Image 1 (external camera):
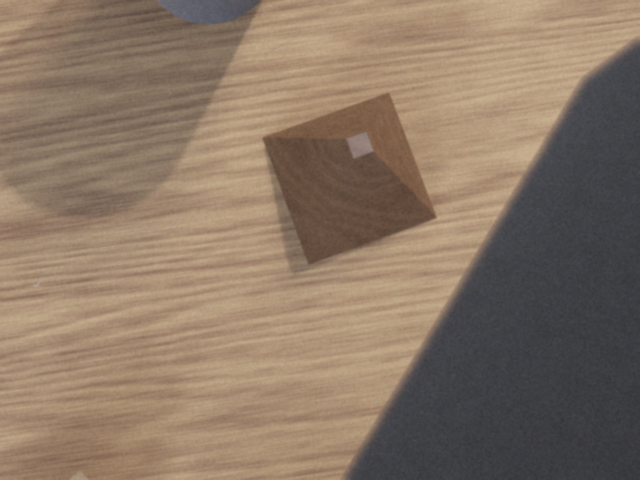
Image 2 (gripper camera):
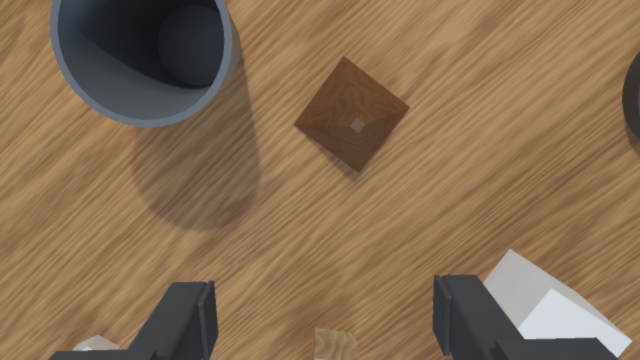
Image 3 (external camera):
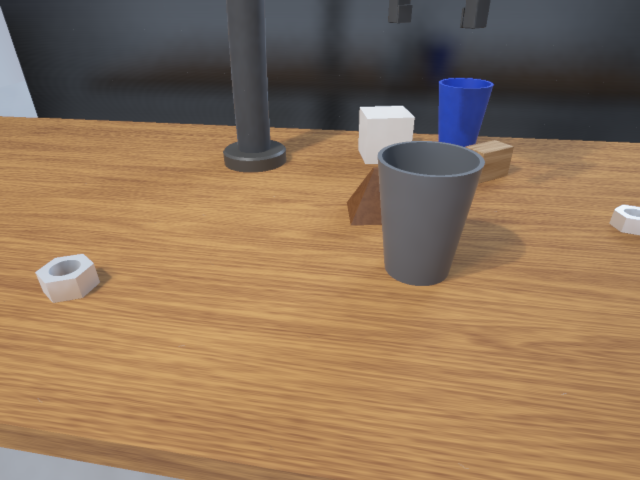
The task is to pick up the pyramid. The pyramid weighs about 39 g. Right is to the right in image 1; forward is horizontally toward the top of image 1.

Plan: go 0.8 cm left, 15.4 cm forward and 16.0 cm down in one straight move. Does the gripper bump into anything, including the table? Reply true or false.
true
